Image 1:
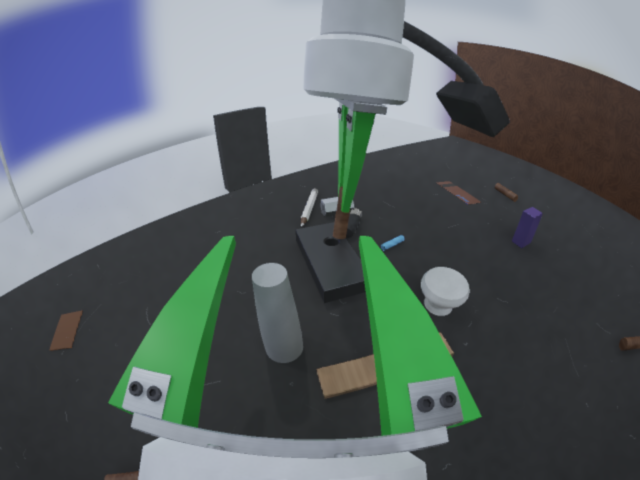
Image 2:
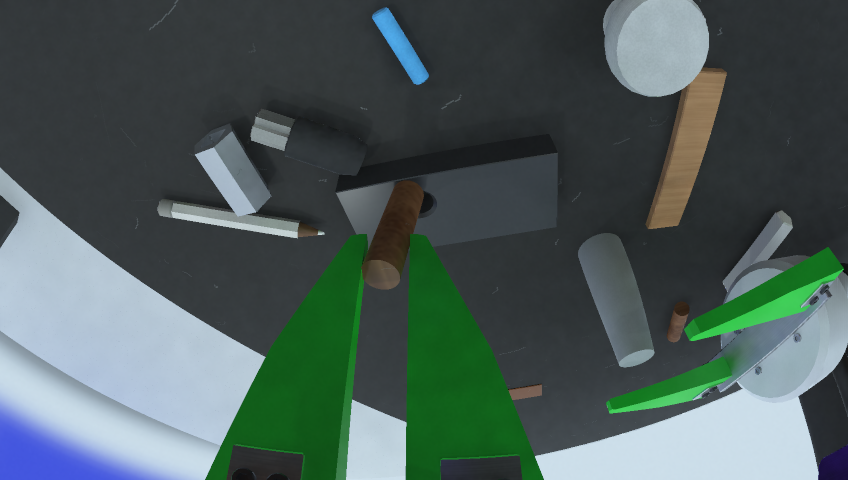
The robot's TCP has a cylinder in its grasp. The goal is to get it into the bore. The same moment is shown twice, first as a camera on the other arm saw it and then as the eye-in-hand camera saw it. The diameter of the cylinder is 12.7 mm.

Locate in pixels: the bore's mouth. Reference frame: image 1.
[331, 241]
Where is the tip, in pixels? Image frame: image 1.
[339, 236]
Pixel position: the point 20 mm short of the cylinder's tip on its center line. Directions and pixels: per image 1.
[342, 216]
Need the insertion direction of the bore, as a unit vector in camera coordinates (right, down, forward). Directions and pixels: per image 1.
[0.02, 0.82, 0.58]
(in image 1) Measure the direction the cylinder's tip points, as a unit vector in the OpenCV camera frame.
[-0.11, 0.90, 0.42]
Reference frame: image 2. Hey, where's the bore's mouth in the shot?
[418, 204]
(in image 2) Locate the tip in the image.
[408, 194]
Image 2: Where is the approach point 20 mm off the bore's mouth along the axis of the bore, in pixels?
[418, 239]
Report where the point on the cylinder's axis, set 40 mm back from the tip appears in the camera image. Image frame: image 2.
[385, 259]
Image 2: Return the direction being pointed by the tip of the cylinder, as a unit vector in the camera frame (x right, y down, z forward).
[0.15, -0.62, 0.77]
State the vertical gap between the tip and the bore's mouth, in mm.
2.2 mm
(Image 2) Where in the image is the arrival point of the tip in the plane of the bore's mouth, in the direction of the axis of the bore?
[408, 190]
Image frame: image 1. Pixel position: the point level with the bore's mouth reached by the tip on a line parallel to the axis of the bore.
[339, 238]
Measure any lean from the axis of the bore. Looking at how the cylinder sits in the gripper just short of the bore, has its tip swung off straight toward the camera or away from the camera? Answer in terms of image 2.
Its tip has swung 8.2° away from the camera.
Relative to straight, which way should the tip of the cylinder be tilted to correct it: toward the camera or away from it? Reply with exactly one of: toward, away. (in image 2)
toward
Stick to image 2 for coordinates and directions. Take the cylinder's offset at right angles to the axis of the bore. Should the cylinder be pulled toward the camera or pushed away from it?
pushed
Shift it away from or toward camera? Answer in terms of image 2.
Away
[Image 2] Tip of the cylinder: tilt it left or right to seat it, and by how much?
Left by 9.6°
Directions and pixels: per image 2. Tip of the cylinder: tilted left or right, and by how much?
Right by 9.6°
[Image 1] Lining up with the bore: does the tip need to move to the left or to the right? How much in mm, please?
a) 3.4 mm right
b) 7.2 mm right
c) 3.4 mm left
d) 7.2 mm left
d
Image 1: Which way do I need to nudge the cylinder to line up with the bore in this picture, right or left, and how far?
Left, 7.2 mm
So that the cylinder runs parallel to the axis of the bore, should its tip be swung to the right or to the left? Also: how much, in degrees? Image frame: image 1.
right, 6.9°
